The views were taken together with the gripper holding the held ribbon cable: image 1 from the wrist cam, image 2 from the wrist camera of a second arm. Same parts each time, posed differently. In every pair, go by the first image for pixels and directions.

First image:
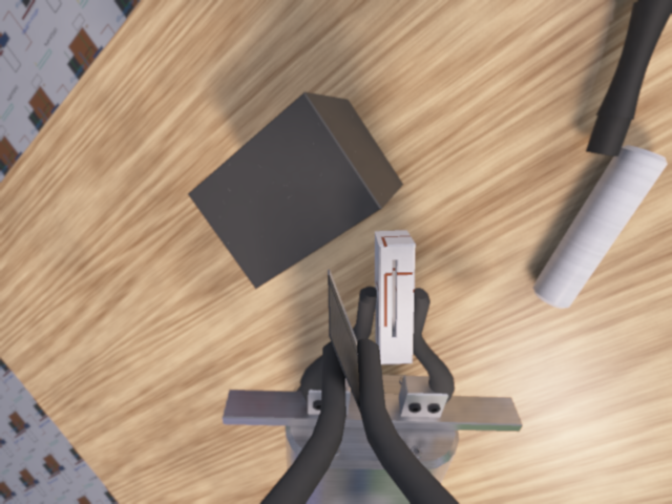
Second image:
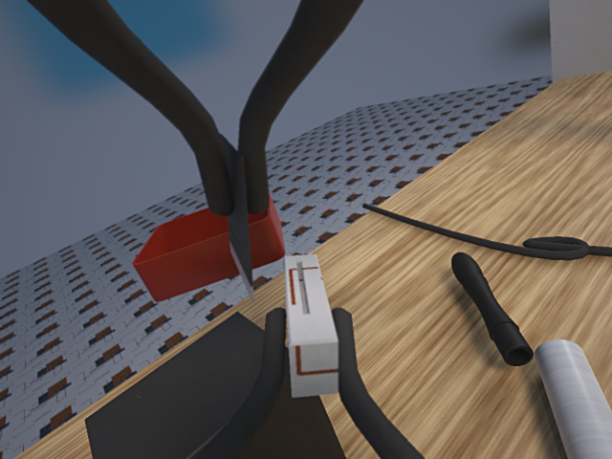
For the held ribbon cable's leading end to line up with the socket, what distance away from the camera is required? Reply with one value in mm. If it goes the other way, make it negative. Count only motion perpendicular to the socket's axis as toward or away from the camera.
2.9
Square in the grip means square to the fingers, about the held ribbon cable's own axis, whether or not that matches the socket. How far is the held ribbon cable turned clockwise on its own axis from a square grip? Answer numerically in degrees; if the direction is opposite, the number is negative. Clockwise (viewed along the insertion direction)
-17
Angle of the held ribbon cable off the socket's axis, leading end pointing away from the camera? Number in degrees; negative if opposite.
-3
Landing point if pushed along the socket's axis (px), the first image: (342, 299)
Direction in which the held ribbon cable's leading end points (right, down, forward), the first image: [-0.02, -0.36, 0.93]

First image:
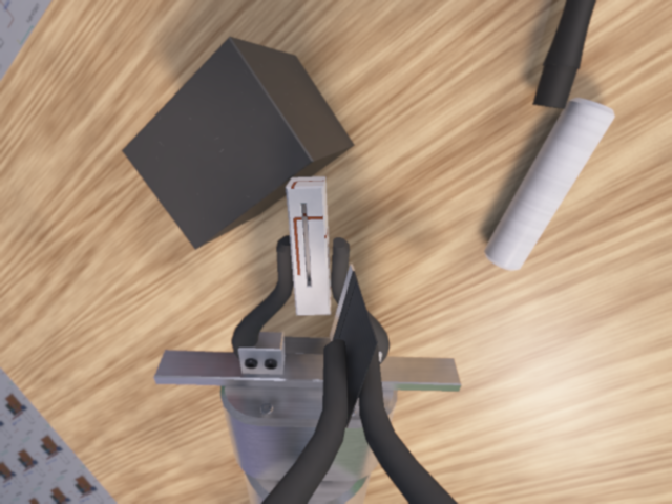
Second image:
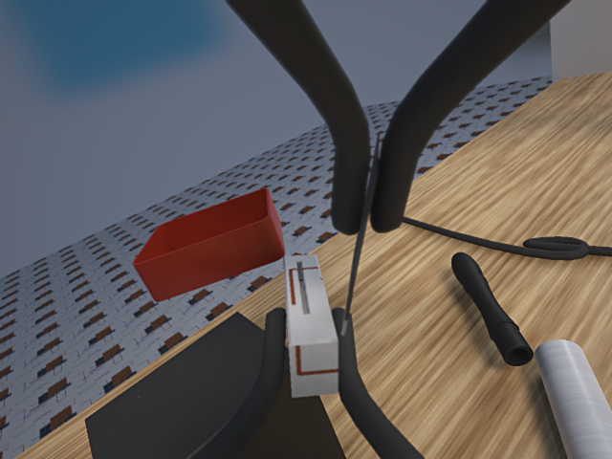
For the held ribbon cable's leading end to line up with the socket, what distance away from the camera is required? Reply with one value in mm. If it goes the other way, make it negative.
-14.3
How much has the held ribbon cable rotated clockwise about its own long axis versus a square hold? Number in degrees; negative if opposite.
16
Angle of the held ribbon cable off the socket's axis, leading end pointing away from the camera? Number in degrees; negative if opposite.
-5
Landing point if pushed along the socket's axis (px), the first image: (340, 292)
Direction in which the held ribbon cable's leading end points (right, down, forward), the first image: [-0.12, -0.44, 0.89]

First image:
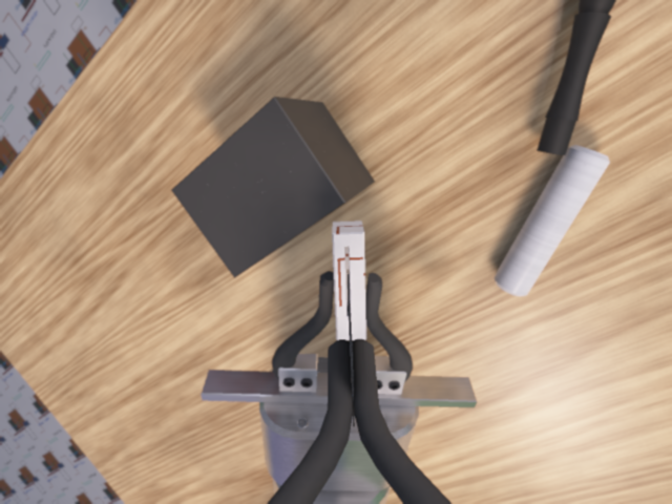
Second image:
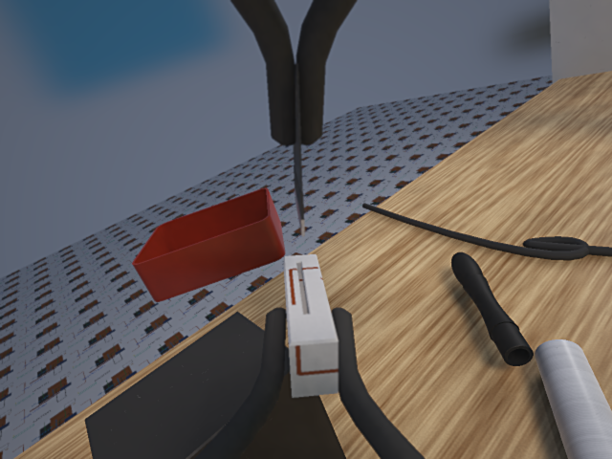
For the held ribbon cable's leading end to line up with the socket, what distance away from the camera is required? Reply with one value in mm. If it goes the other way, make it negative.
0.0
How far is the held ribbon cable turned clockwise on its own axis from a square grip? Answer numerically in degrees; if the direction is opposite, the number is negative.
0
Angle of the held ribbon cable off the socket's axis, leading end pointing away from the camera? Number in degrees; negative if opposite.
0
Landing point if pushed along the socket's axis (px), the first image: (347, 282)
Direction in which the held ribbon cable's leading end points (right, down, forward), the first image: [0.01, -0.31, 0.95]

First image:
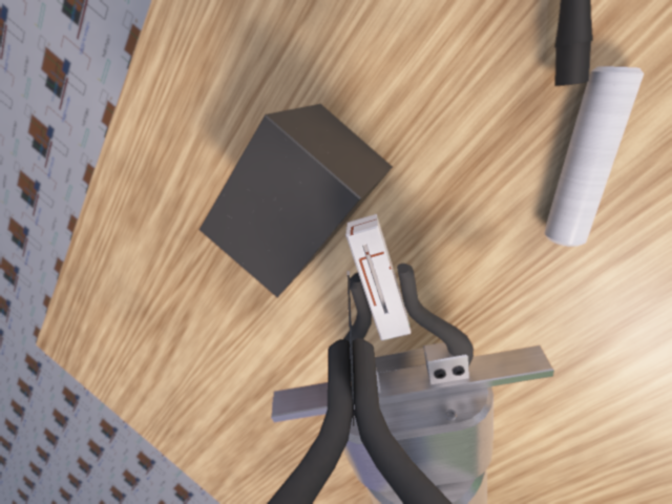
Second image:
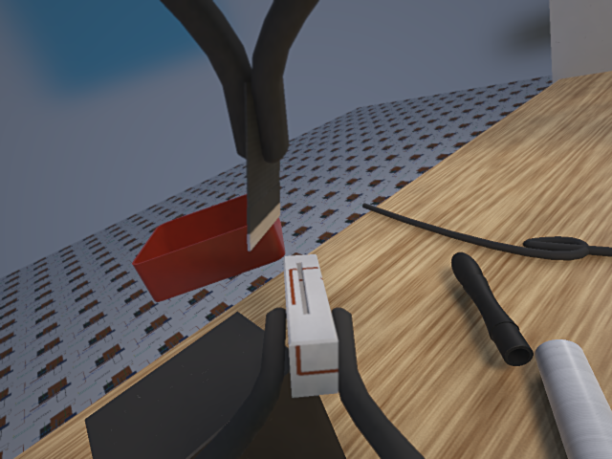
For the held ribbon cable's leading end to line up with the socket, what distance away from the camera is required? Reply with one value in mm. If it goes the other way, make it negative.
-2.8
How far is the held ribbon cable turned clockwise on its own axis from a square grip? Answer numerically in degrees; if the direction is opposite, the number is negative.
0
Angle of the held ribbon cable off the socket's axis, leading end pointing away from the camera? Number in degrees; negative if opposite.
3
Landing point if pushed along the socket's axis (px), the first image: (351, 287)
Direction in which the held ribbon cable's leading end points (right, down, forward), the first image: [0.01, -0.28, 0.96]

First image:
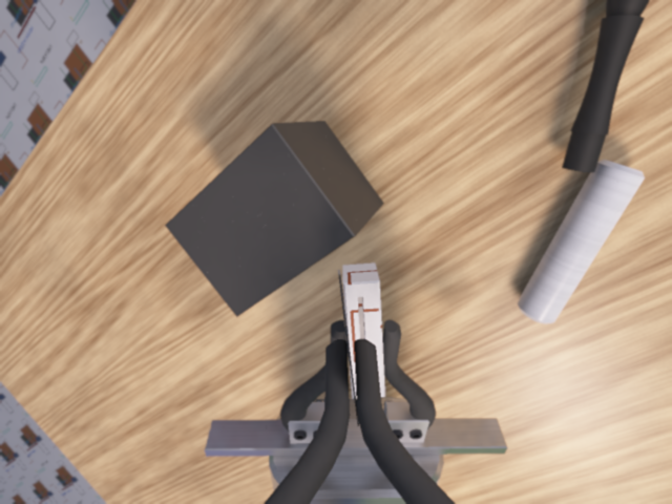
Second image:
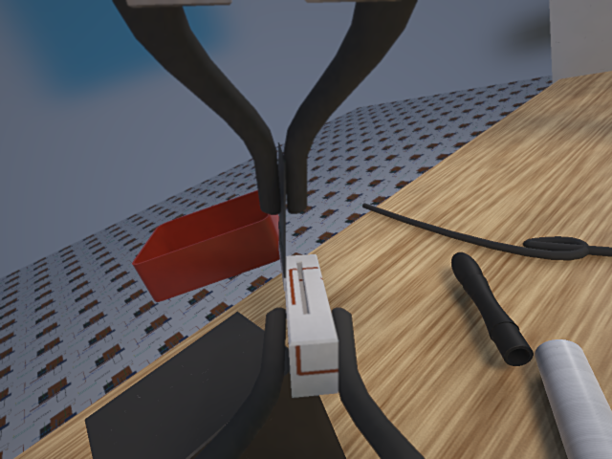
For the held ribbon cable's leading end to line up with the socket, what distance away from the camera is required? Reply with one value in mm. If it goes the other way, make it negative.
10.0
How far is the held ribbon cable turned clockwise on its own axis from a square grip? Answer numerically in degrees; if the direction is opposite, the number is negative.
-4
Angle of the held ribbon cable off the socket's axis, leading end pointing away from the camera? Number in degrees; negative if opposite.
0
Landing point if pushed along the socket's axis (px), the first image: (343, 308)
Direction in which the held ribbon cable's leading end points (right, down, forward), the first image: [-0.04, -0.31, 0.95]

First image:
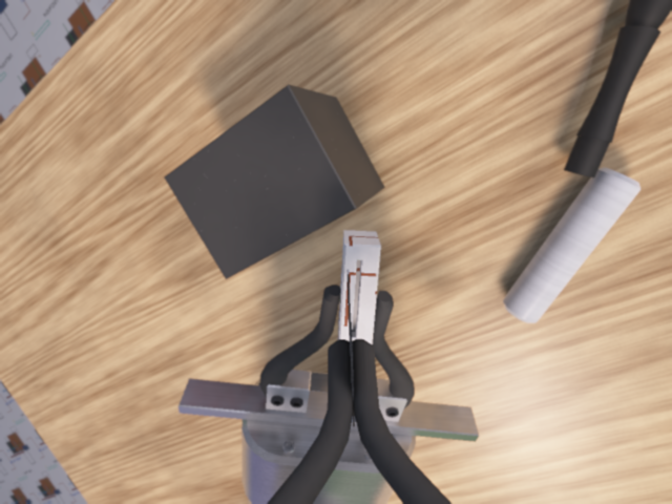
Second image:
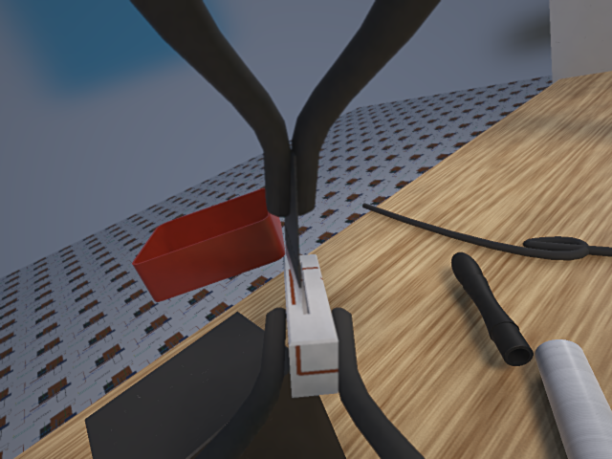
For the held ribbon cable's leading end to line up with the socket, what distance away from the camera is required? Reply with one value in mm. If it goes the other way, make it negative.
-0.8
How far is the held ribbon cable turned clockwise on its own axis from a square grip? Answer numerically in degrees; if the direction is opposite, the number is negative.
0
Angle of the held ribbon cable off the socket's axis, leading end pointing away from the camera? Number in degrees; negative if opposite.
0
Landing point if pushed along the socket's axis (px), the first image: (348, 303)
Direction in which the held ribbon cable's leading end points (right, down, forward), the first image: [0.01, -0.31, 0.95]
